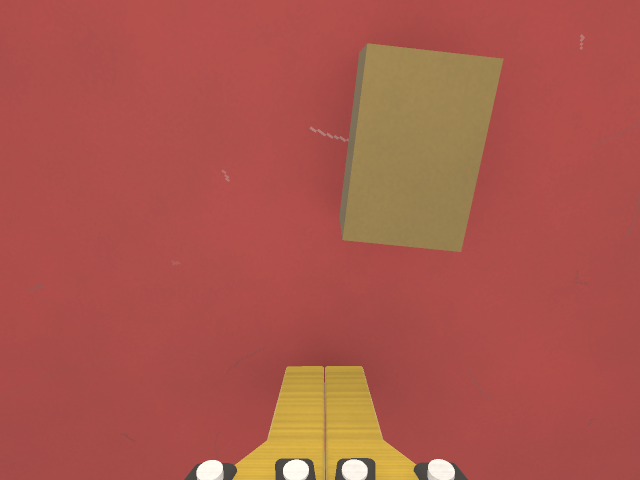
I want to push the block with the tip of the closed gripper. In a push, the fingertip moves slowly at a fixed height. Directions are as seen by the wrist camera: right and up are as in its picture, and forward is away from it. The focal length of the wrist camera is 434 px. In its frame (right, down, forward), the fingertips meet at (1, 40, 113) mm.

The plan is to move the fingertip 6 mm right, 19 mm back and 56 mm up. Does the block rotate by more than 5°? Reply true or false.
true
